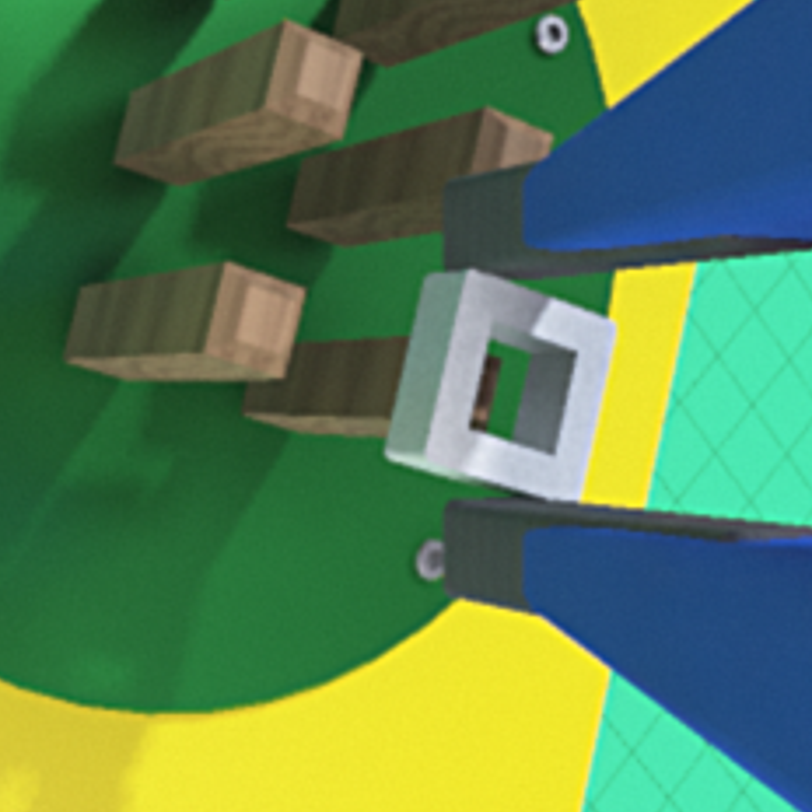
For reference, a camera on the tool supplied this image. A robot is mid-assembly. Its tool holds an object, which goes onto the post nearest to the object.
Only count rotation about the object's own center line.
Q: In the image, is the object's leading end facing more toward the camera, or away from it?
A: away
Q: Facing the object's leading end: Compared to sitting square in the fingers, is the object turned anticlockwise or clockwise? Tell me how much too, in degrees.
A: anticlockwise, 15°
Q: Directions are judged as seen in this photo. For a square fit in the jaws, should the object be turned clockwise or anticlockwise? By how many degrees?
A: anticlockwise, 15°
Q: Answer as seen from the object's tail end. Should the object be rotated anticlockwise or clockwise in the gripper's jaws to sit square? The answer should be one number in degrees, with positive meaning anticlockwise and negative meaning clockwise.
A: +15
